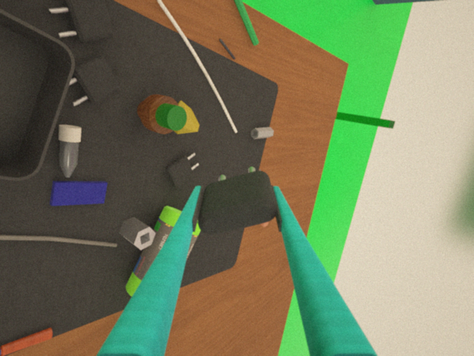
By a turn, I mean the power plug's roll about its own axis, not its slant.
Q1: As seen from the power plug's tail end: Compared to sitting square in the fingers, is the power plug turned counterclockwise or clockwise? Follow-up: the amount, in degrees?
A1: counterclockwise, 17°
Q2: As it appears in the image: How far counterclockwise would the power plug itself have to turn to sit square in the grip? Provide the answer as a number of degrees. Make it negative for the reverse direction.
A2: -17
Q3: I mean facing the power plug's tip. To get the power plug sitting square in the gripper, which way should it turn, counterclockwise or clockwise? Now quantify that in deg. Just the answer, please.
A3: counterclockwise, 17°
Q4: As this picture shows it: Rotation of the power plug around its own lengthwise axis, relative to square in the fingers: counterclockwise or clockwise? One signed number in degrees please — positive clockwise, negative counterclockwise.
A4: -17
